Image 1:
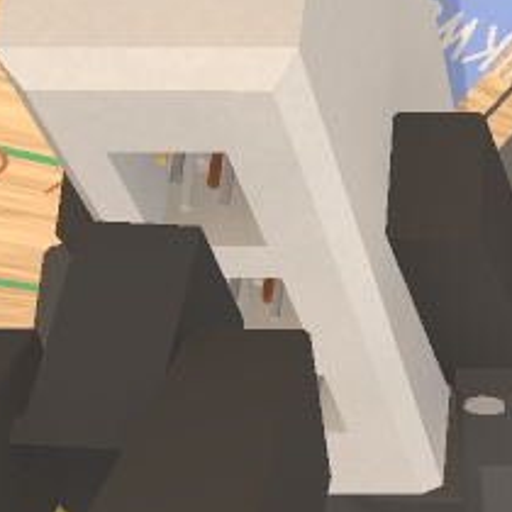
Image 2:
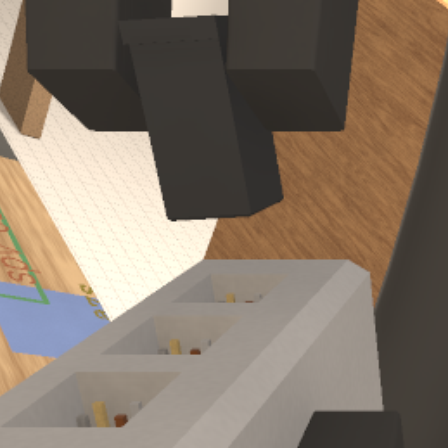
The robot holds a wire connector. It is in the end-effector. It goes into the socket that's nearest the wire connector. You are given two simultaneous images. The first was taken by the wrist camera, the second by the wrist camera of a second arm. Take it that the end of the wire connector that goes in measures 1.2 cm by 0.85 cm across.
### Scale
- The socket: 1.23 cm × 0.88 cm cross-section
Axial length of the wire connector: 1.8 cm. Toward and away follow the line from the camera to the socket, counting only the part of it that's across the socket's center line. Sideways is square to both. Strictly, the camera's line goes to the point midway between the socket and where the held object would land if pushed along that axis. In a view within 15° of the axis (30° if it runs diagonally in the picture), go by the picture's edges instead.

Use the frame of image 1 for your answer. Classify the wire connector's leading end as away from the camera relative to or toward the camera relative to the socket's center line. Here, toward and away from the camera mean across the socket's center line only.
Toward
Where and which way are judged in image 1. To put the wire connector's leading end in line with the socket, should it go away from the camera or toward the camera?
Away
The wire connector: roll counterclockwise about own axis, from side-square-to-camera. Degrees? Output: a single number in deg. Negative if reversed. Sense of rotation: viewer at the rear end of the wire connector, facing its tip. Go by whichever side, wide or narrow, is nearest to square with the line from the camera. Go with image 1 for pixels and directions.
+23.9
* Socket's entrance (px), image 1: (190, 202)
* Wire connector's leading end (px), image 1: (167, 270)
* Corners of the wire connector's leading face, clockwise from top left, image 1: (82, 217), (202, 223), (245, 317), (136, 312)
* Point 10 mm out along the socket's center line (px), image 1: (172, 315)
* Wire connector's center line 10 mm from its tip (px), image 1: (137, 388)
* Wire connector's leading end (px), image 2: (228, 210)
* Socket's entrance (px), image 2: (233, 287)
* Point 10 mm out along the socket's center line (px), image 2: (217, 190)
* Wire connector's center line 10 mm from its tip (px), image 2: (209, 109)
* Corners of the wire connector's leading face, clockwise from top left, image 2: (167, 221), (208, 205), (284, 200), (251, 216)
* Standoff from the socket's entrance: 8 mm
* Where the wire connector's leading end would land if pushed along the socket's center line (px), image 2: (239, 282)
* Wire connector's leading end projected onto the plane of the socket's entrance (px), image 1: (182, 184)
